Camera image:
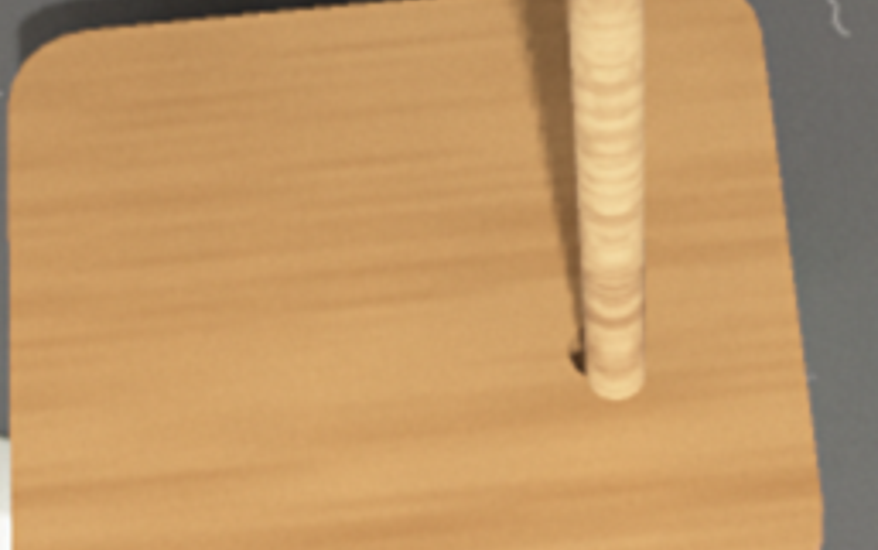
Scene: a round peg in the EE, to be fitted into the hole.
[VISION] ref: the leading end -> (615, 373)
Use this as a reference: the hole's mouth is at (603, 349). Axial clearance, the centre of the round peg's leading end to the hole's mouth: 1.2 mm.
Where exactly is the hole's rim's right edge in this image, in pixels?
(638, 346)

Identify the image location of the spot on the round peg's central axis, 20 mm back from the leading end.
(611, 224)

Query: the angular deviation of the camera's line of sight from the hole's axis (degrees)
31

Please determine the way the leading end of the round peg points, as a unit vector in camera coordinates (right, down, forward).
[-0.01, 0.34, 0.94]

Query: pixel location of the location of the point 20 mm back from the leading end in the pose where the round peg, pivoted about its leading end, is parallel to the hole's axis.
(601, 225)

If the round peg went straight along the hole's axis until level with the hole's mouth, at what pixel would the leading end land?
(616, 381)

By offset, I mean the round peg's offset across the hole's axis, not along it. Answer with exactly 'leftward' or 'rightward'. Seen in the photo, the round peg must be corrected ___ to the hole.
leftward

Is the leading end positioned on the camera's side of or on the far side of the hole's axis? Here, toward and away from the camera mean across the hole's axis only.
Camera's side

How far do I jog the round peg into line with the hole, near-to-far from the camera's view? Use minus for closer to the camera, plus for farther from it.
+3 mm

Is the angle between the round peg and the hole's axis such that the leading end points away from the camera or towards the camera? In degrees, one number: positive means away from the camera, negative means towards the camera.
0

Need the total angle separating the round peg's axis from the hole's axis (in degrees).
2
